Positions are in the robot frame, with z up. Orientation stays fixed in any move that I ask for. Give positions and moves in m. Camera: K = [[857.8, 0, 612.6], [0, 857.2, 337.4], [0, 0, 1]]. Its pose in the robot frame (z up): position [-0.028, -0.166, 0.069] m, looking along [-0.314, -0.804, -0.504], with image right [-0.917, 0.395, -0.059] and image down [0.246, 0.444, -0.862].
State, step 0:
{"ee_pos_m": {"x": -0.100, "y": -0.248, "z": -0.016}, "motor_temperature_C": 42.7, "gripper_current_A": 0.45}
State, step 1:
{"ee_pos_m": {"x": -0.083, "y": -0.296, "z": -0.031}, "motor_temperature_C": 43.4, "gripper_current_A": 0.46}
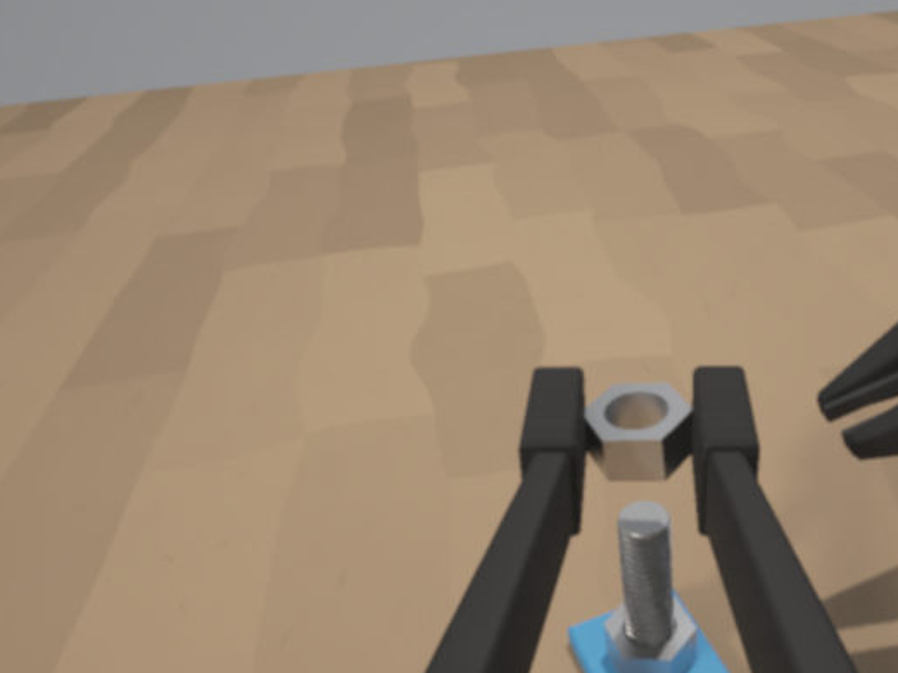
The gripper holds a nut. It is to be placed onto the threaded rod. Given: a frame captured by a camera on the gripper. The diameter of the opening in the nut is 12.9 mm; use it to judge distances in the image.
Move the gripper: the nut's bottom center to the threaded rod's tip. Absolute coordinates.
{"x": -0.084, "y": -0.300, "z": -0.052}
